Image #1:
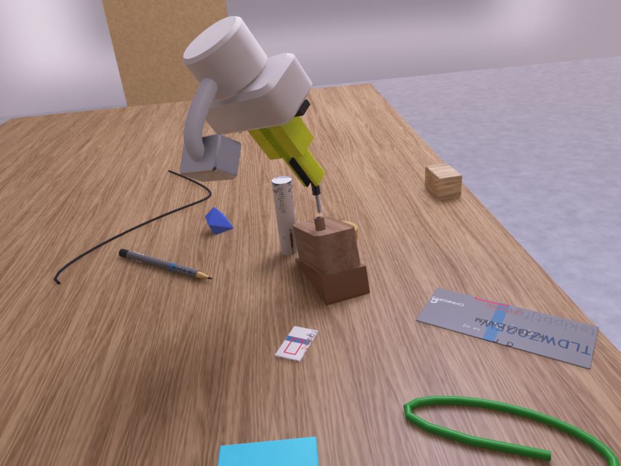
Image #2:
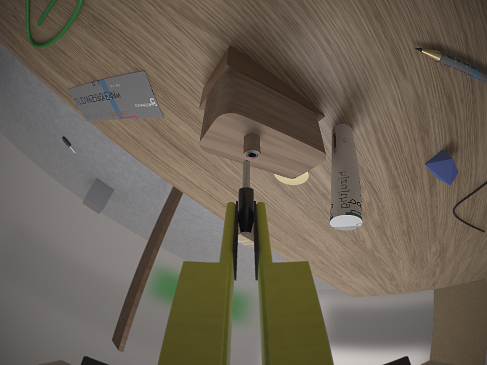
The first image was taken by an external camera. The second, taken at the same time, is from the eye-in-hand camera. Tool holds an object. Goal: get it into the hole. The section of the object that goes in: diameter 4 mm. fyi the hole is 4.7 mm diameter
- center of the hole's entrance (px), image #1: (318, 217)
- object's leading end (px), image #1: (319, 212)
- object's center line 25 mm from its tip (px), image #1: (315, 187)
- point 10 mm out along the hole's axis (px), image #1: (317, 207)
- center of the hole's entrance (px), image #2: (252, 155)
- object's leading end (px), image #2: (246, 161)
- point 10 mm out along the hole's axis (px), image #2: (252, 170)
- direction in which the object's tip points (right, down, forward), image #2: [0.01, -0.90, 0.44]
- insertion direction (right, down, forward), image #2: [0.00, -0.90, 0.44]
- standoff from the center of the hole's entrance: 5.1 mm
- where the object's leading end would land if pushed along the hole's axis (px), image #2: (246, 153)
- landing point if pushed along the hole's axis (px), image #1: (320, 217)
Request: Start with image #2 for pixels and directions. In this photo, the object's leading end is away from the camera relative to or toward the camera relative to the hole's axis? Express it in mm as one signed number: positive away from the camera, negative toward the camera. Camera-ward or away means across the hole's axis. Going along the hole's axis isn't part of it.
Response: -1.4
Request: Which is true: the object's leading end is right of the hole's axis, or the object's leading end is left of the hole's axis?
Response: left
